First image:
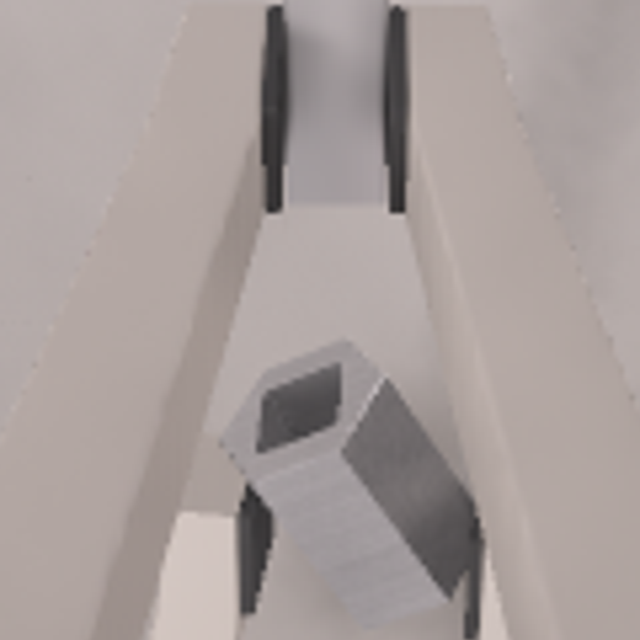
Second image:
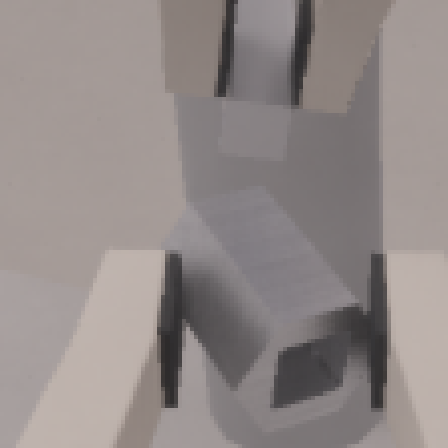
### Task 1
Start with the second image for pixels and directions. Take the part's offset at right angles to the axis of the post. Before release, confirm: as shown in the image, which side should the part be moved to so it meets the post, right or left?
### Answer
Right

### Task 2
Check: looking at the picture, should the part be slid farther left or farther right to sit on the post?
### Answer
Farther right

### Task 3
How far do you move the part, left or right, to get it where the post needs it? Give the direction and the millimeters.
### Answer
3.8 mm right

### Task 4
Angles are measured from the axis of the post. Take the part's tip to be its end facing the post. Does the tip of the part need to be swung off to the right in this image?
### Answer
Yes.
